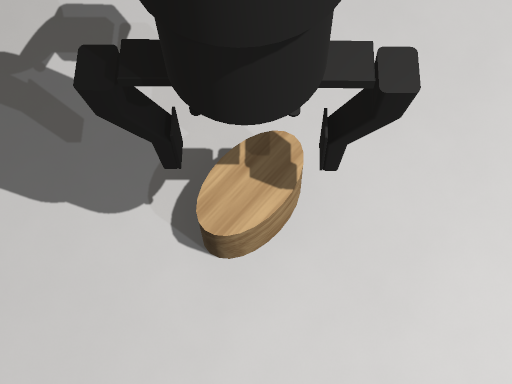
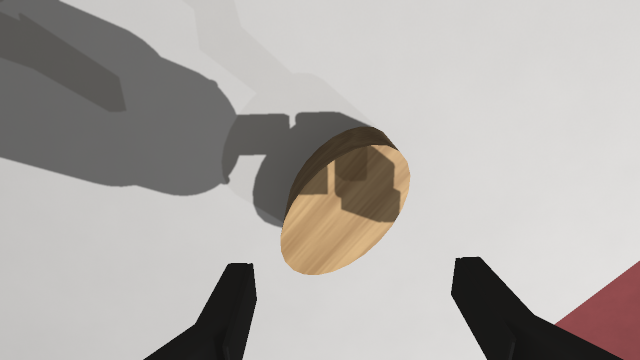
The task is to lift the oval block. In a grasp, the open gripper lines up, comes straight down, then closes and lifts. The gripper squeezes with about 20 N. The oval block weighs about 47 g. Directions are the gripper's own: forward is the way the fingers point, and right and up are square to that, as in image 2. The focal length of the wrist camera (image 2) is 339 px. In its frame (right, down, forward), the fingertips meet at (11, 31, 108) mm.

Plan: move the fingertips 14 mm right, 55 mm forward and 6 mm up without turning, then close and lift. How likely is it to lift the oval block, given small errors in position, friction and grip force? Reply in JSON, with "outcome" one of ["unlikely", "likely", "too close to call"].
{"outcome": "unlikely"}
